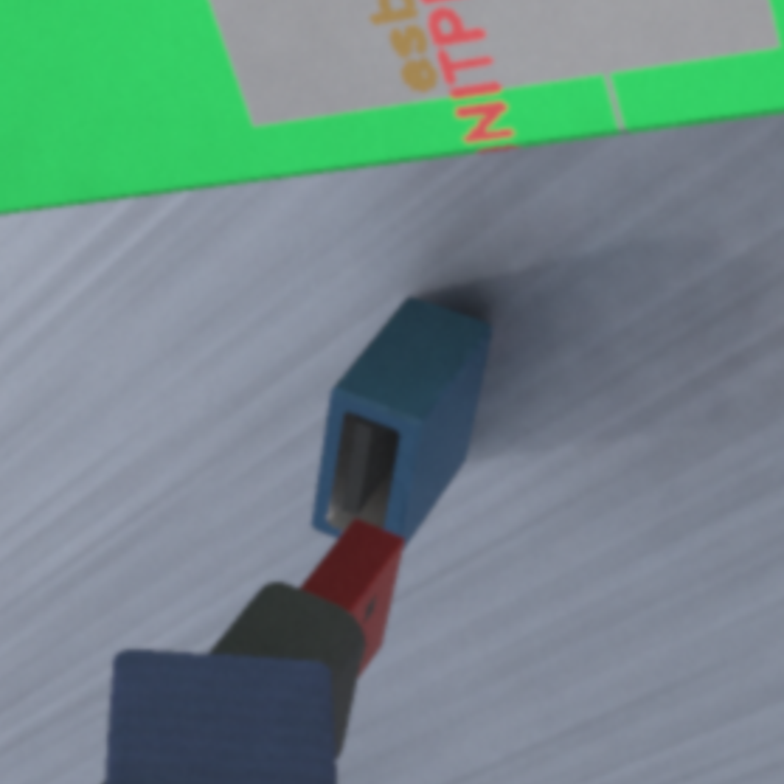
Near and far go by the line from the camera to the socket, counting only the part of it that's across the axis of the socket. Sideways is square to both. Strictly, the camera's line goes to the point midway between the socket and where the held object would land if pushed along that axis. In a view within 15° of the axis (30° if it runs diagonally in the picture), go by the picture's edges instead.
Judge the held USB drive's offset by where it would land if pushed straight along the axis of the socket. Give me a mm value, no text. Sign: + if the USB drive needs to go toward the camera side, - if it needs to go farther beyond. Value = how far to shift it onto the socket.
1.7

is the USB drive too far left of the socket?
no

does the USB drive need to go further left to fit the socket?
yes

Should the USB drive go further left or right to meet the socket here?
left
